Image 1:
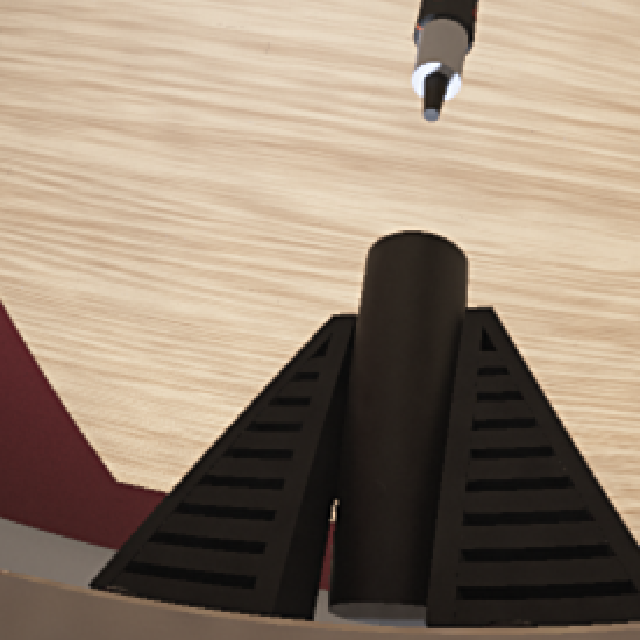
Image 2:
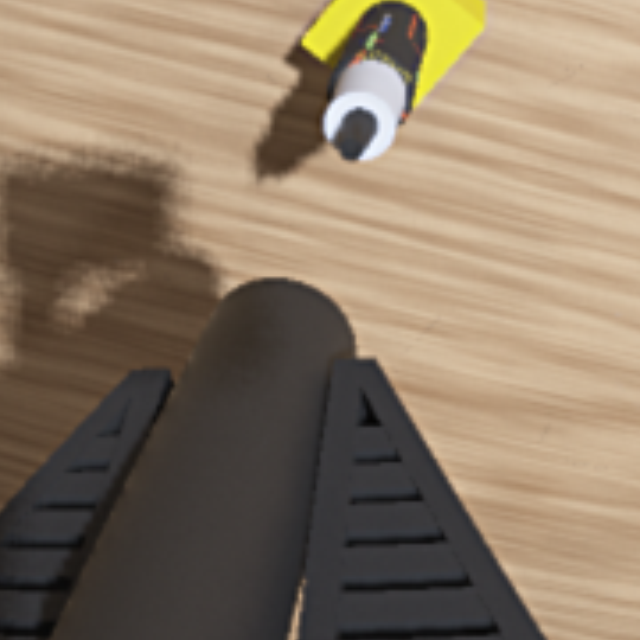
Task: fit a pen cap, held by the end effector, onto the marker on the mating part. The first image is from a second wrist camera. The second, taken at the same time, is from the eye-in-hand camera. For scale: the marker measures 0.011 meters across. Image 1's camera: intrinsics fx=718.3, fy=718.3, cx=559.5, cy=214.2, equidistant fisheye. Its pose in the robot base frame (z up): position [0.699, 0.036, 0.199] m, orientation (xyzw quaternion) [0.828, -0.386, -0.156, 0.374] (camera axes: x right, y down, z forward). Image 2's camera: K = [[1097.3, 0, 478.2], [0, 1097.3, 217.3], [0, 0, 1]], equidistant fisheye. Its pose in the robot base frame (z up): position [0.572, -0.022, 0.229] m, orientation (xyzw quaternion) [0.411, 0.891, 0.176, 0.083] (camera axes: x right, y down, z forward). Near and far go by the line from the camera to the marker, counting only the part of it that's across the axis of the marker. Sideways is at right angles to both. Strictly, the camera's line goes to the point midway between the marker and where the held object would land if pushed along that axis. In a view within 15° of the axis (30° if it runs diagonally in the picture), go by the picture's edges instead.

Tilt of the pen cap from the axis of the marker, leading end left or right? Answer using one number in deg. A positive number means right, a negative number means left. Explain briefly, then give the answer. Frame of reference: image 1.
Leading end at x=417, y=262
50 mm back along its center line: x=395, y=612
If it were straight, that would be at x=385, y=612
The difference has a component of 9.5 px right
At about 8.97 px/mm, that's 9.5 / 8.97 = 1.1 mm
Its back end leans asin(1.1 / 50) = 1° that way, so its leading end points left
So: -1

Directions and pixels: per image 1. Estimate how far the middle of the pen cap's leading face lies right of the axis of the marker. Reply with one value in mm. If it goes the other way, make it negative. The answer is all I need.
1.2

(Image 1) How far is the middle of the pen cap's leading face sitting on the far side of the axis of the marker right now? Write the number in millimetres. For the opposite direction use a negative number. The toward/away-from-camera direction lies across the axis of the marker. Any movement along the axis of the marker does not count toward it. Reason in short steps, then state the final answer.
Image 1: leading end at x=417, y=262, marker at x=430, y=115
Image 2: leading end at x=281, y=344, marker at x=351, y=150
Let g be the gap along the axis, d the offset away from image 1's camera, and s the offset to the right in image 1
s ≈ 1.2 mm
In image 1 it looks 21.4 mm out along the axis: 0.65 g + 0.76 d - 0.01 s = 21.4
In image 2 it looks 20.4 mm out along the axis: 0.34 g - 0.93 d + 0.12 s = 20.4
Solving: g = 40.9 mm, d = -6.8 mm
So: -6.8
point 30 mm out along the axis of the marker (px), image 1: x=413, y=234
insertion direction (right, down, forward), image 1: [-0.03, -0.74, 0.67]
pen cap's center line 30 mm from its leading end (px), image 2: x=212, y=533
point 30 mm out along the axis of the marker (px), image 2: x=319, y=242
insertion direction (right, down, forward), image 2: [0.00, -0.38, 0.92]
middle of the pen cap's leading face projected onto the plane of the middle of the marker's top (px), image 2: x=333, y=195
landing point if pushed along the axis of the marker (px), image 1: x=441, y=89
